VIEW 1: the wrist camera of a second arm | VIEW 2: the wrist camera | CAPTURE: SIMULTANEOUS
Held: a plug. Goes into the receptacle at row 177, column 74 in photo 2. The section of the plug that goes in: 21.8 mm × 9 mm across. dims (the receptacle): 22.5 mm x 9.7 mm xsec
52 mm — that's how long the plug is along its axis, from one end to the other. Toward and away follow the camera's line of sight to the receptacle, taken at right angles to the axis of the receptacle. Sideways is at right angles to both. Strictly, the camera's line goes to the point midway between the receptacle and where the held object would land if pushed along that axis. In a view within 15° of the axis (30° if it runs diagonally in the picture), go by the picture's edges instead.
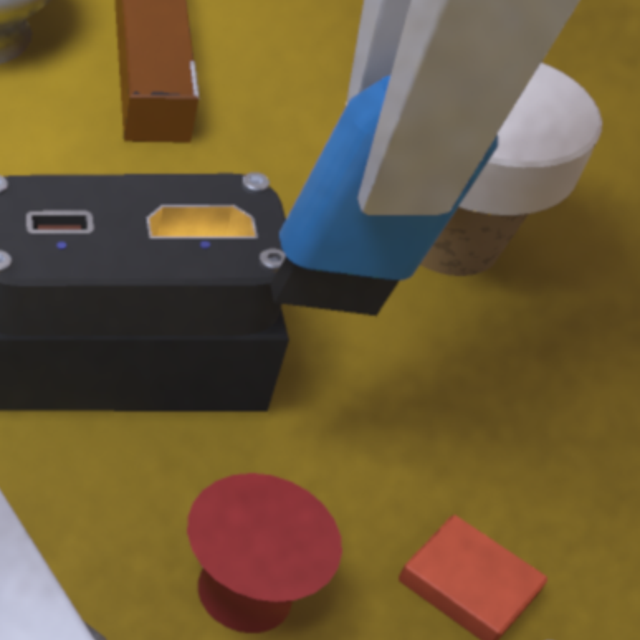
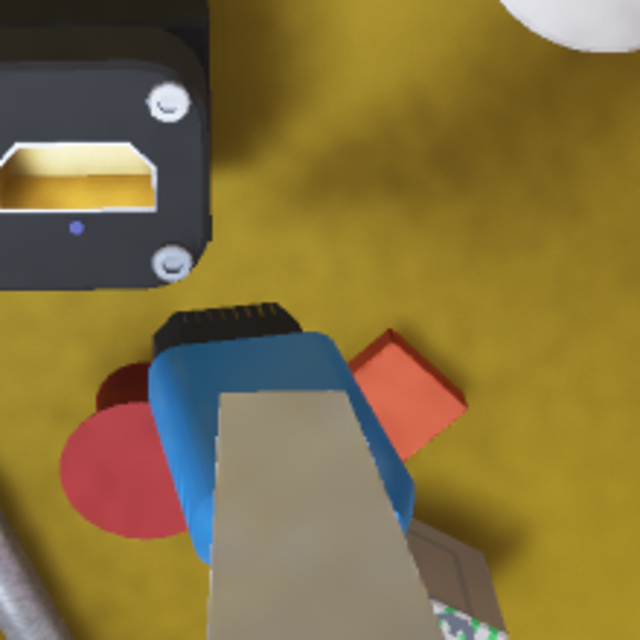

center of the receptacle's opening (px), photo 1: [200, 221]
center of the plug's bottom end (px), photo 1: [321, 294]
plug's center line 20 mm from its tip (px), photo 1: [361, 226]
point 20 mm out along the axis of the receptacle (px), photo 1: [214, 152]
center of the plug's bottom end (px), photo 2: [225, 332]
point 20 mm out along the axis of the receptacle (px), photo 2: [62, 238]
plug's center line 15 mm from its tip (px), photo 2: [247, 384]
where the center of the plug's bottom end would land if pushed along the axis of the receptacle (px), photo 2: [225, 325]
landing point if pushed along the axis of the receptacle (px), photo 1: [318, 301]

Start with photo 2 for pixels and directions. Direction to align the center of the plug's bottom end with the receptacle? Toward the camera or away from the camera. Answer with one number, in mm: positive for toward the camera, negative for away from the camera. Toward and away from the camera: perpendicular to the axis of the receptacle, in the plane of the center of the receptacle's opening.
22.9

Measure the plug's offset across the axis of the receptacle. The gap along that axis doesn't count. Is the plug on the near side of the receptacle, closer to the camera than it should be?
No

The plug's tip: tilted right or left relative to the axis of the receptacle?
left

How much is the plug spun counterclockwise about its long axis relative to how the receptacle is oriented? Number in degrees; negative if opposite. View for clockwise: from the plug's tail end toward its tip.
0
